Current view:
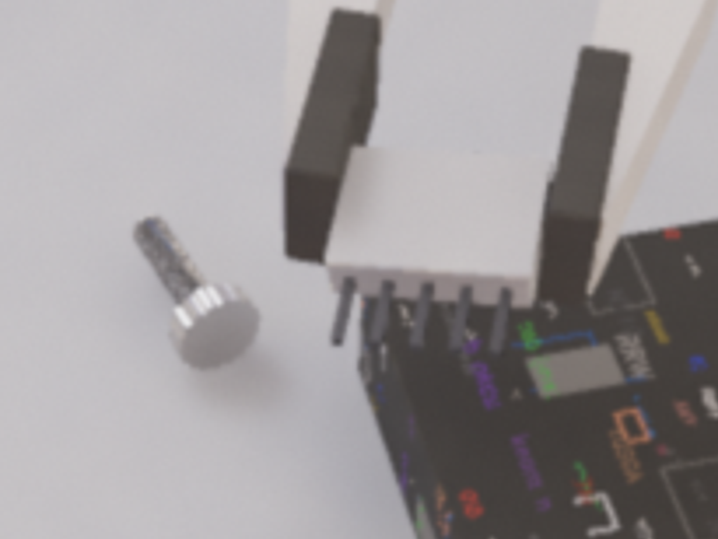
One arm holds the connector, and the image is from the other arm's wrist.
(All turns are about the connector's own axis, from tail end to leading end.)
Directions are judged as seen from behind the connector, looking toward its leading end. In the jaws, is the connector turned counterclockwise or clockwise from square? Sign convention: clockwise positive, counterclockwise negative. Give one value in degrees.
7
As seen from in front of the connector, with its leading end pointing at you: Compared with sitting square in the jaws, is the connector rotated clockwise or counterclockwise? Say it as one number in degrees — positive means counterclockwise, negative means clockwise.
7
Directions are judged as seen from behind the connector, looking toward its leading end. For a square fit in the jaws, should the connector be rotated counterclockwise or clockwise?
counterclockwise
